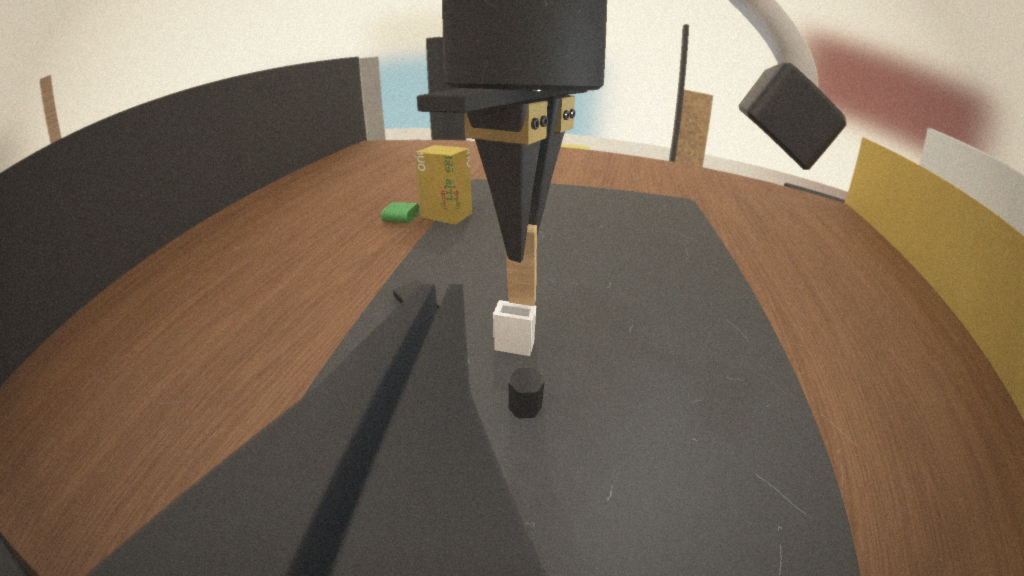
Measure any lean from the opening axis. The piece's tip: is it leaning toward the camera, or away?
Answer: away

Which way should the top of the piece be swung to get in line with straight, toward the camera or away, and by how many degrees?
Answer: Away from the camera, 10°

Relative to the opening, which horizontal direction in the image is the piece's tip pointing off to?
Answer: Right

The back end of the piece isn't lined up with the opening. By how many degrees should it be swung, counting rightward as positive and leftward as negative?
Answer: +2°

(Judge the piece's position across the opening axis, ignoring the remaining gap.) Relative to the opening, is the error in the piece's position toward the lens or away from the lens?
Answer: Away from the lens

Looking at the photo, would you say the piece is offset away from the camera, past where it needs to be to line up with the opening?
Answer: Yes

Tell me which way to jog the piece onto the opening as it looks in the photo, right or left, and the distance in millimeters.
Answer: Left, 4.4 millimeters

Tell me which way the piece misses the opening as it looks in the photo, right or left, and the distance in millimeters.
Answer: Right, 4.4 millimeters

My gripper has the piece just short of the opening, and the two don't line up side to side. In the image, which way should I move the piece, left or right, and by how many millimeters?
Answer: Left, 4.4 mm

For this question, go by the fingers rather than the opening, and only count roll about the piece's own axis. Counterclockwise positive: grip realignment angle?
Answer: -16°
